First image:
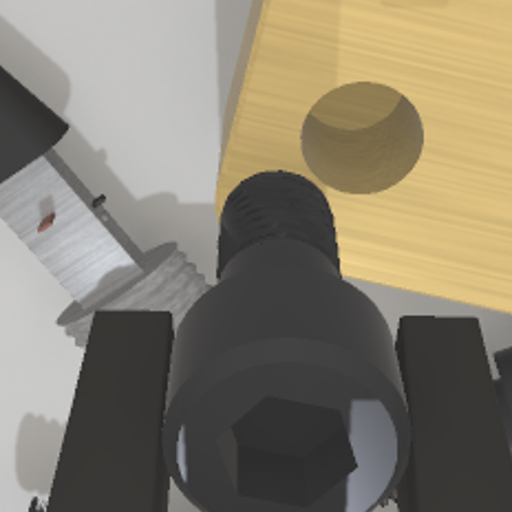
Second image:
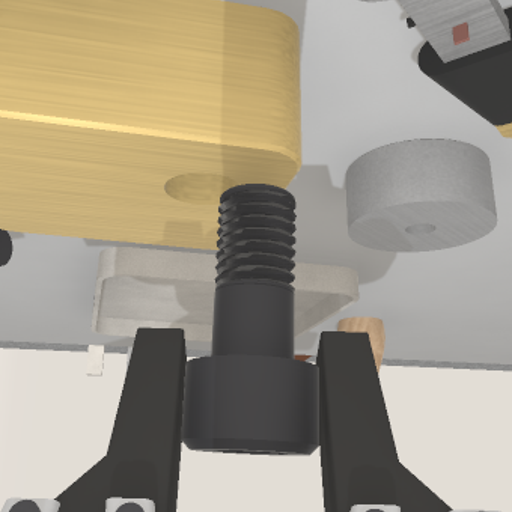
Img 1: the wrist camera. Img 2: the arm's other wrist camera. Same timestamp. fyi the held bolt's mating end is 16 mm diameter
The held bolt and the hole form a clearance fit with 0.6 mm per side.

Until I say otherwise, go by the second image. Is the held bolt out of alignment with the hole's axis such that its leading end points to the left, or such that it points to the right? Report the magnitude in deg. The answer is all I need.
right, 1.3 deg

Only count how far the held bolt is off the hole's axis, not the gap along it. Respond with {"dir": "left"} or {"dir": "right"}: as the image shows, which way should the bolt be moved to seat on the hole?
{"dir": "left"}

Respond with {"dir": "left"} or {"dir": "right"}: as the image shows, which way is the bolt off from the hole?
{"dir": "right"}

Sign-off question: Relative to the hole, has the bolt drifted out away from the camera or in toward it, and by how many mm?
In toward the camera, 9.9 mm

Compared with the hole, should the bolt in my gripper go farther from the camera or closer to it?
It should go farther from the camera.
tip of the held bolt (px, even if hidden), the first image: (276, 219)
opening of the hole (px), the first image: (362, 139)
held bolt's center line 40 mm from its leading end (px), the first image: (284, 394)
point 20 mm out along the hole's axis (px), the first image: (373, 203)
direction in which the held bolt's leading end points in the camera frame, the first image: [0.01, -0.42, 0.91]
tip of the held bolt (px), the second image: (257, 198)
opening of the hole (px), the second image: (203, 189)
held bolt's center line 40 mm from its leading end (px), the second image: (251, 398)
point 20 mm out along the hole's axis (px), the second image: (199, 276)
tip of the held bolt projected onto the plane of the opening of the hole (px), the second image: (257, 171)
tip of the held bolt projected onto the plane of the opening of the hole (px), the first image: (276, 199)
